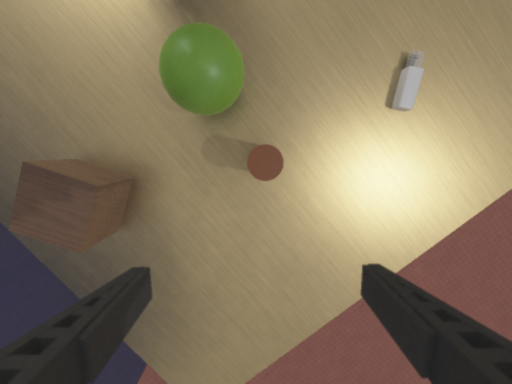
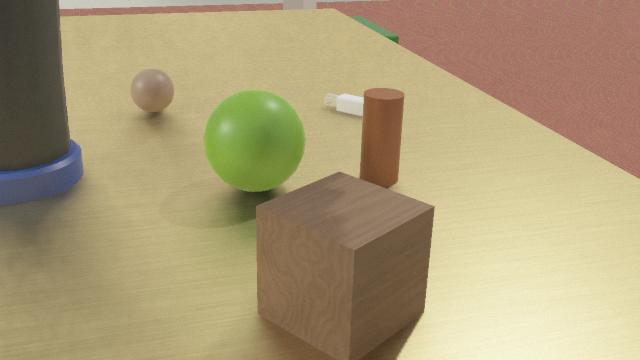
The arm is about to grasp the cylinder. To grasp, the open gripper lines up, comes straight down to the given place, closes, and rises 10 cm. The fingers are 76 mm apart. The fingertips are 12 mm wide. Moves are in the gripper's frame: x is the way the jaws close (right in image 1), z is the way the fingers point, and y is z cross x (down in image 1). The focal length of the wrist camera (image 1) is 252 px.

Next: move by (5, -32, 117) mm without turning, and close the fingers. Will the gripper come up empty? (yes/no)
no

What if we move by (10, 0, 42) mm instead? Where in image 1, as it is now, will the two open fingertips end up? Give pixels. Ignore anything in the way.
(203, 241) and (346, 239)

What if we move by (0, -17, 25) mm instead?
(171, 218) and (339, 216)
